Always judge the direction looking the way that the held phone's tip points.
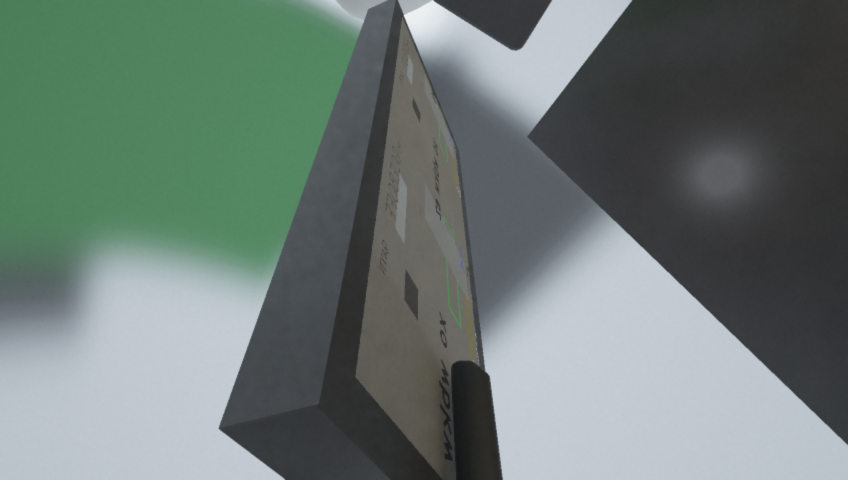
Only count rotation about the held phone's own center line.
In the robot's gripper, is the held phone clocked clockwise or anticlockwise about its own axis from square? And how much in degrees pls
Anticlockwise, 22.3°

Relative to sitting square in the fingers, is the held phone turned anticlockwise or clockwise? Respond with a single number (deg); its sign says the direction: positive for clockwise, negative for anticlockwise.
-22.3
